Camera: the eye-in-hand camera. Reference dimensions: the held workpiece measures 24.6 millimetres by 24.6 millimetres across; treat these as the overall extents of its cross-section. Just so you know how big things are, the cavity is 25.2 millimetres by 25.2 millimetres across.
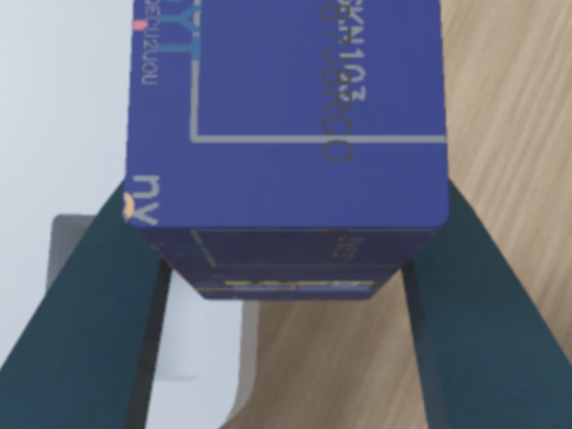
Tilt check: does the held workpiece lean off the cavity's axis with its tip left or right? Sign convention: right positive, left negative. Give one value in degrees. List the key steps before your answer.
Tip at (286, 214)
50 mm back along its center line: (286, 101)
If it were straight, that would be at (259, 128)
The difference has a component of 26.7 px right
At about 11.66 px/mm, that's 26.7 / 11.66 = 2.3 mm
Its back end leans asin(2.3 / 50) = 3° that way, so its tip points left
Answer: -3
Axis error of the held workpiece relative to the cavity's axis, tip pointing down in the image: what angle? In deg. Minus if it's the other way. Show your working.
Tip at (286, 214)
50 mm back along its center line: (286, 101)
If it were straight, that would be at (259, 128)
The difference has a component of 27.8 px up in the image
At about 11.29 px/mm, that's 27.8 / 11.29 = 2.5 mm
Its back end leans asin(2.5 / 50) = 3° that way, so its tip points down in the image
Answer: 3
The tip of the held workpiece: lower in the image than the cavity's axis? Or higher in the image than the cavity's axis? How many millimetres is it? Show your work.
Tip at (286, 214), cavity at (124, 295)
Gap along the axis ≈ 10.7 mm
Pushed straight in, it lands at (289, 224)
Its miss has a component of 70.7 px up in the image
Scale that way ≈ 6.4 px/mm
Offset = 70.7 / 6.4 = 11.0 mm
Answer: higher, 11.0 mm
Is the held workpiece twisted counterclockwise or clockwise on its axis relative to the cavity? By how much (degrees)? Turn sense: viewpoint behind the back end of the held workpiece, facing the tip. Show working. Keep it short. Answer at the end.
Across its tip, its midline runs from (201, 214) to (372, 214)
Matched to the cavity, that would run from (201, 211) to (372, 218)
So it's rolled about 2° counterclockwise
Answer: counterclockwise, 2°
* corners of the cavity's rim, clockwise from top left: (52, 213), (209, 218), (199, 382), (36, 375)
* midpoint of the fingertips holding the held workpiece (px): (286, 150)
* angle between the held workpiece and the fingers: 47°
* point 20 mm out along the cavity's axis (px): (88, 288)
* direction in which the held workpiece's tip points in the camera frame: [0.00, 0.24, 0.97]
